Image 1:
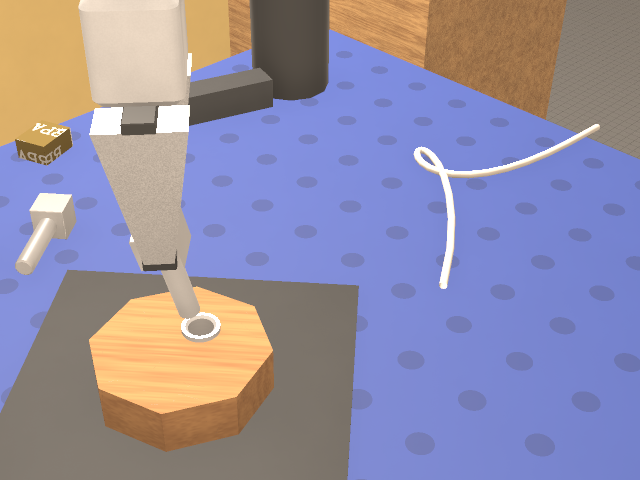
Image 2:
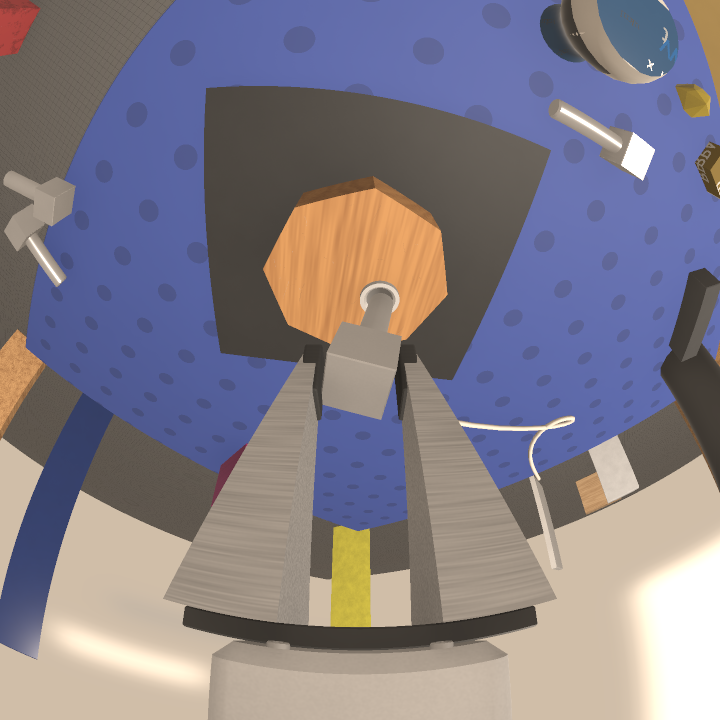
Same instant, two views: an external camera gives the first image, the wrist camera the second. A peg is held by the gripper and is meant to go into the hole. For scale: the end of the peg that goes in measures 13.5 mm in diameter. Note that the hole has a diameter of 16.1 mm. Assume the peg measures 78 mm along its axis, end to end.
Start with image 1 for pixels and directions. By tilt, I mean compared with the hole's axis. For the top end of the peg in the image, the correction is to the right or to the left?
right
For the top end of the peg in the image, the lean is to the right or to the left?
left
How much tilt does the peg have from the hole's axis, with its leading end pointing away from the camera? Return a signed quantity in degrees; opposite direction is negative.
10
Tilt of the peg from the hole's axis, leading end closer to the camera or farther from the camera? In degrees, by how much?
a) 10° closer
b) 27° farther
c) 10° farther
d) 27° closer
c
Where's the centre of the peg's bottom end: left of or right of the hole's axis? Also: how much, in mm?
6 mm left
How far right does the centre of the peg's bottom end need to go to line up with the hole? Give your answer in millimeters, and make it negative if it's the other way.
6
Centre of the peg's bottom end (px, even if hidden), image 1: (189, 311)
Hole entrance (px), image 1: (200, 325)
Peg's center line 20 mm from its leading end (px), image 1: (181, 290)
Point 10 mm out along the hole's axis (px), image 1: (199, 313)
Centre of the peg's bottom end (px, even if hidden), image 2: (381, 303)
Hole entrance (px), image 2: (379, 300)
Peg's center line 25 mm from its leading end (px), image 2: (375, 323)
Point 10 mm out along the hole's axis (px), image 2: (380, 310)
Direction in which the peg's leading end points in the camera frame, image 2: [0.18, -0.55, 0.82]
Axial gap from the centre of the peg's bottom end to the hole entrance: 12 mm
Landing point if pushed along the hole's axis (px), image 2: (380, 292)
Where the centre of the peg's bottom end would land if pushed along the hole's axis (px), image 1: (191, 325)
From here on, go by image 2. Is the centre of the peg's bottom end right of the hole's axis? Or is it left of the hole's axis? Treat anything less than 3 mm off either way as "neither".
neither
